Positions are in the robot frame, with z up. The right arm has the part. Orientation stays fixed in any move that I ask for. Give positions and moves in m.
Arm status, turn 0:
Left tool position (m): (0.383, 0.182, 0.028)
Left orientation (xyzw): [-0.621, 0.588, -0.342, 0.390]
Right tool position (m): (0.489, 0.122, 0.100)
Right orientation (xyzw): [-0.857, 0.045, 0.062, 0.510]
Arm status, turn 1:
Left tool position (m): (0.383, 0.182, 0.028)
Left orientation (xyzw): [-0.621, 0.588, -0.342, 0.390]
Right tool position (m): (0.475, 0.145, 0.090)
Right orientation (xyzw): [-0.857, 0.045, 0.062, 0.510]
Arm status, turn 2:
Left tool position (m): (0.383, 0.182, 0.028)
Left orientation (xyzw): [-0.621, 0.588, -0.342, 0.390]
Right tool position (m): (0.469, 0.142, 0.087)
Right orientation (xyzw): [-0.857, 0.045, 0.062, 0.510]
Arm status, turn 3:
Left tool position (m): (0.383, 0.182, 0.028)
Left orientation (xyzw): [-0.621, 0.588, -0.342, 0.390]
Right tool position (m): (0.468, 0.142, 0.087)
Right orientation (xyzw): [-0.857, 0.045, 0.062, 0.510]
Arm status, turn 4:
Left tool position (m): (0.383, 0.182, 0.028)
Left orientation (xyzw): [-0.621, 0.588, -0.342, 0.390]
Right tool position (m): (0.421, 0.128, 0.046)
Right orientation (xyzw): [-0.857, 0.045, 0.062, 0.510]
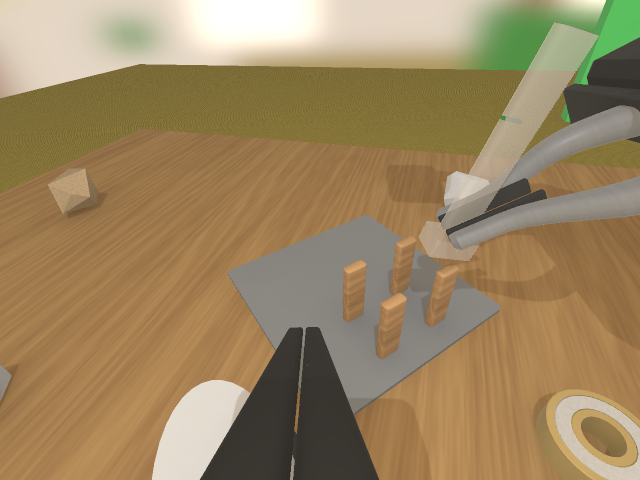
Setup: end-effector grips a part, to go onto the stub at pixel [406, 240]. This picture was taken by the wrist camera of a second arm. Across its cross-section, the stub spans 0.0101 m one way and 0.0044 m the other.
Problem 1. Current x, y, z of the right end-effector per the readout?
(0.421, 0.128, 0.046)
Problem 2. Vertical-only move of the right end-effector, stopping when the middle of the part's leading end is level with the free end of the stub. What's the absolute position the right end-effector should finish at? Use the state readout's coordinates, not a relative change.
(0.421, 0.128, 0.043)
